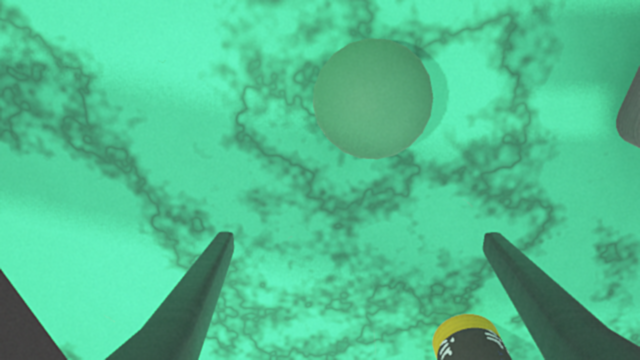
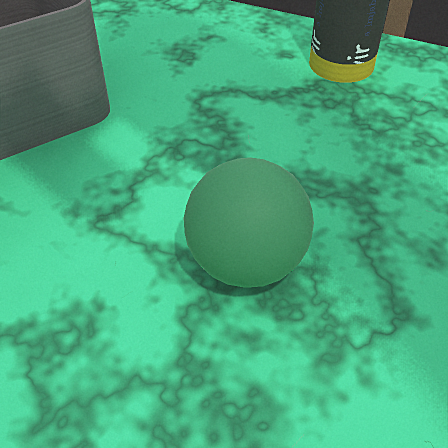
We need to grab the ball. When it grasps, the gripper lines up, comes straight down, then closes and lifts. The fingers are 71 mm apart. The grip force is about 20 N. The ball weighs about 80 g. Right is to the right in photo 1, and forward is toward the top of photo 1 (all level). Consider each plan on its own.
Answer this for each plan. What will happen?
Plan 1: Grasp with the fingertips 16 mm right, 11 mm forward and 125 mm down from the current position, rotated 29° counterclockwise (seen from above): It's held firmly, and lifts cleanly.
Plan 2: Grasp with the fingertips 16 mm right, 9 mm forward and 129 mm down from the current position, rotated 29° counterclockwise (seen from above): It's held firmly, and lifts cleanly.
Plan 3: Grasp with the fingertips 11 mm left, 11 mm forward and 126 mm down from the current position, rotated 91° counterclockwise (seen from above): It slips out as the fingers close.
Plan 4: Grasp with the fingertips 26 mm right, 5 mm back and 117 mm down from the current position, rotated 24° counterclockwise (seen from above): It slips out as the fingers close.
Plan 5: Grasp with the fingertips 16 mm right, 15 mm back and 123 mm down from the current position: It slips out as the fingers close.
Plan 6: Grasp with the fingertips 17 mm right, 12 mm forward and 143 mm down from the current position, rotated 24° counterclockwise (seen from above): It's held firmly, and lifts cleanly.
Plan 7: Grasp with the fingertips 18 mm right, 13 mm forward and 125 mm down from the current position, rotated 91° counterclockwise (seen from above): It's held firmly, and lifts cleanly.
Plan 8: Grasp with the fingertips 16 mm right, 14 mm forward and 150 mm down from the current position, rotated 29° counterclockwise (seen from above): It's held firmly, and lifts cleanly.
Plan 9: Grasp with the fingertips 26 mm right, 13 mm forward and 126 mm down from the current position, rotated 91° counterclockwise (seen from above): It's held firmly, and lifts cleanly.
